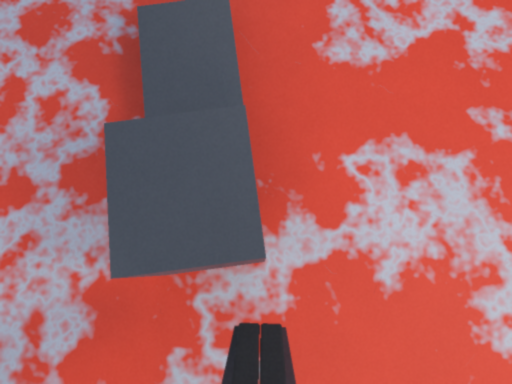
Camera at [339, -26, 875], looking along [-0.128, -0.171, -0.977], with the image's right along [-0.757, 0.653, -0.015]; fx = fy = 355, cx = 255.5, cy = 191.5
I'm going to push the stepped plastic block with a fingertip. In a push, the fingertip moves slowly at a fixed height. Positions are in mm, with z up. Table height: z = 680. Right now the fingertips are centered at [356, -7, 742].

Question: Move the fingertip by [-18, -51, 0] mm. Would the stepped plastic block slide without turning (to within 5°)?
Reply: Yes.

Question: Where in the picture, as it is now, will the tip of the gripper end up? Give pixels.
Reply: [206, 202]

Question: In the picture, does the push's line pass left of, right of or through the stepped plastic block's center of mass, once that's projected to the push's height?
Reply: Through it

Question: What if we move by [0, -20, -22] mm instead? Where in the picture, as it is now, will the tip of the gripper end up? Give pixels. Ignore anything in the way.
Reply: [229, 294]

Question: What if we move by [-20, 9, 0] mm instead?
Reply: [319, 323]

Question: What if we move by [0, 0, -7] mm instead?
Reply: [259, 339]

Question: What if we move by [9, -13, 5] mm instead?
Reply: [215, 334]

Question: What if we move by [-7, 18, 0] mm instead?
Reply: [310, 372]
